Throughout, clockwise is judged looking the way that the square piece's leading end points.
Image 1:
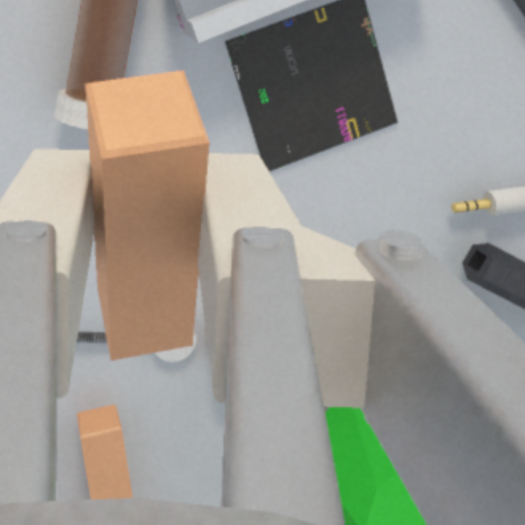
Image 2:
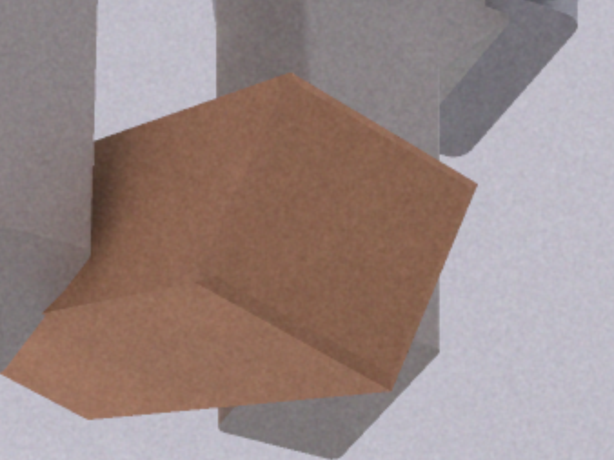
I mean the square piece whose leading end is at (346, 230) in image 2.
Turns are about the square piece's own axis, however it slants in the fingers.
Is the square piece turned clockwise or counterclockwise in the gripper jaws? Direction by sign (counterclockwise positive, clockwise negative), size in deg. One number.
13
